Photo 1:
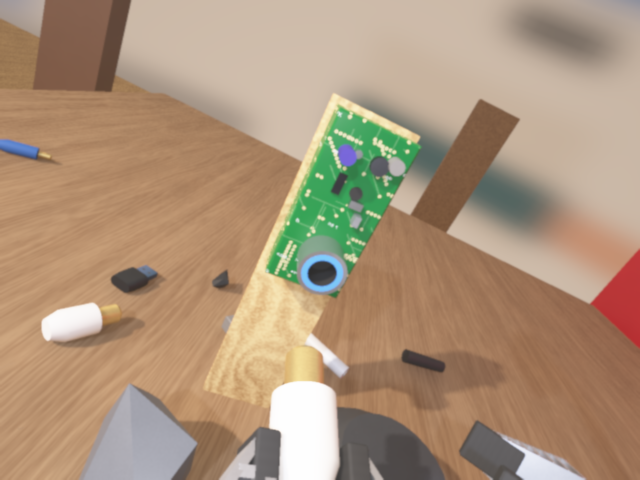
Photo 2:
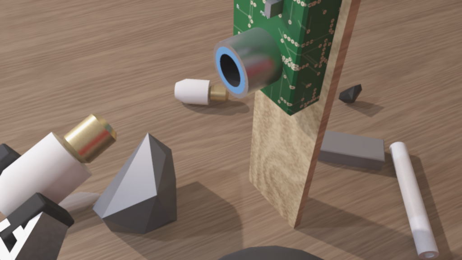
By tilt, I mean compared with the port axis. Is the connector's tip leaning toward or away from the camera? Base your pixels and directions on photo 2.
It's leaning toward the camera.
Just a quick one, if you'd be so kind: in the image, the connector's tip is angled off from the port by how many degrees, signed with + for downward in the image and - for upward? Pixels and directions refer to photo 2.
-16°
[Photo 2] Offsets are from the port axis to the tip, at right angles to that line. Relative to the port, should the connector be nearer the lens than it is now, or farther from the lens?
Nearer
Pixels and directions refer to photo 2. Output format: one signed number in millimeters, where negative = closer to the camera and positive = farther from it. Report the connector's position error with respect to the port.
7.5
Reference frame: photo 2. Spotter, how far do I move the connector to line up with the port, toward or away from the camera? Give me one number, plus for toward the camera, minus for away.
+7.5 mm
